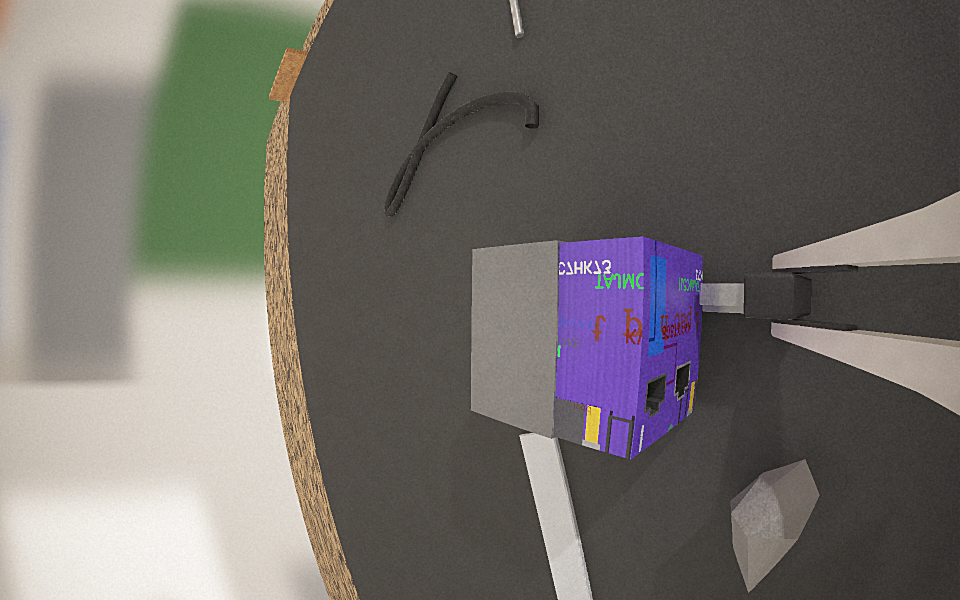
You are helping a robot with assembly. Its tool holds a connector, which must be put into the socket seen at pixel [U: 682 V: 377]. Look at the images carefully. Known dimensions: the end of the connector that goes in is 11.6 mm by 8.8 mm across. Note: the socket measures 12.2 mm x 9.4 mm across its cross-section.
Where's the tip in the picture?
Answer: (704, 294)
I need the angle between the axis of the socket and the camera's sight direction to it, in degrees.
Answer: 72°
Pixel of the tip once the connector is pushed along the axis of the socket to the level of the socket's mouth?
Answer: (698, 293)
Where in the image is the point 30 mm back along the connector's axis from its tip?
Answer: (793, 296)
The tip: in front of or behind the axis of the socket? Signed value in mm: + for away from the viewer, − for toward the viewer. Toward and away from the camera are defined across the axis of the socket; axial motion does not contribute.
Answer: +8.9
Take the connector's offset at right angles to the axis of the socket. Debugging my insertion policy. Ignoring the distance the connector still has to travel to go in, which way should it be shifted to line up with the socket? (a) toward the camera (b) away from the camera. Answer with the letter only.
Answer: a
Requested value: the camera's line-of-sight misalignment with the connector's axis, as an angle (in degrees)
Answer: 75°
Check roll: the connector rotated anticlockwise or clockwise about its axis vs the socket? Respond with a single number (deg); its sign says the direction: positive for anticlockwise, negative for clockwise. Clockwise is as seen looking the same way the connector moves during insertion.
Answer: 0
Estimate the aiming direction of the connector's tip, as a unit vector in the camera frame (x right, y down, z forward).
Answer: [-0.66, -0.03, 0.75]
